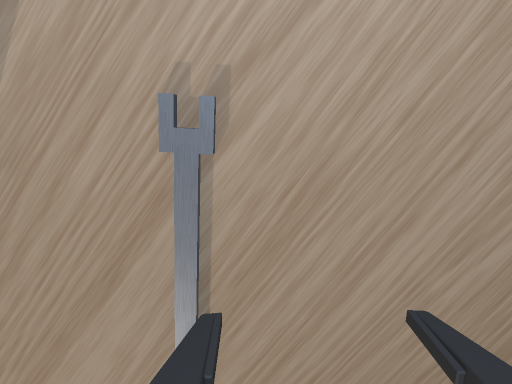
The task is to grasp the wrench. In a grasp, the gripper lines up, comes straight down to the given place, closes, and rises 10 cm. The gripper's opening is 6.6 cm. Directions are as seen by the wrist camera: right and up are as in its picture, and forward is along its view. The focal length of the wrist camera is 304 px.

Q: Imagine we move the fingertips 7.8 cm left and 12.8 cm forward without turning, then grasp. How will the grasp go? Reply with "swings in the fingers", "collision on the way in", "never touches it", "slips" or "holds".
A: holds

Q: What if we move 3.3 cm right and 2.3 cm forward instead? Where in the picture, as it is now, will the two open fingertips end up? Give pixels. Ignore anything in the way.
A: [303, 295] and [454, 293]

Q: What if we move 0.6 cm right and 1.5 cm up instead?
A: [237, 276] and [421, 274]

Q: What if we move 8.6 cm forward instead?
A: [237, 262] and [339, 260]

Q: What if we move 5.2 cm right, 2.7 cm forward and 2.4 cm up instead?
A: [344, 237] and [490, 236]
